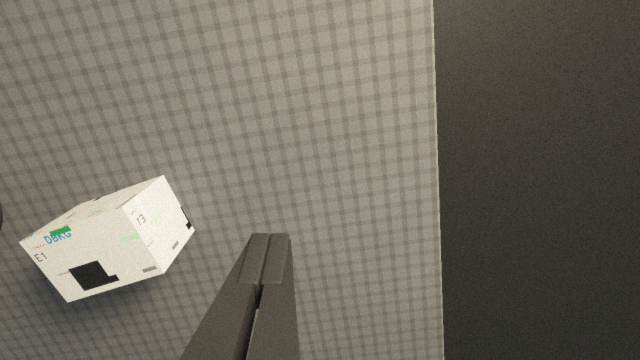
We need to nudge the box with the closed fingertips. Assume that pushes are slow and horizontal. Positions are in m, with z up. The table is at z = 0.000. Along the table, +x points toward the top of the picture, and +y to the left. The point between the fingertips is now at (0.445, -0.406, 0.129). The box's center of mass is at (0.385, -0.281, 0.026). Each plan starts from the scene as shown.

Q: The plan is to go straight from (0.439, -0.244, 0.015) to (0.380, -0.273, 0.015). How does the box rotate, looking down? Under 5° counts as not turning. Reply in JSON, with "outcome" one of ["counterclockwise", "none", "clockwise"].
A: {"outcome": "counterclockwise"}

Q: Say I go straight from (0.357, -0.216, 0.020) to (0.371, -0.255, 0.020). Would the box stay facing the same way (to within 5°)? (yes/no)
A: yes

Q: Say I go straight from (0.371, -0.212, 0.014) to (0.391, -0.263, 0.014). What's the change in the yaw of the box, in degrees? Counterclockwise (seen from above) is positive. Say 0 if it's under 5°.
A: -14
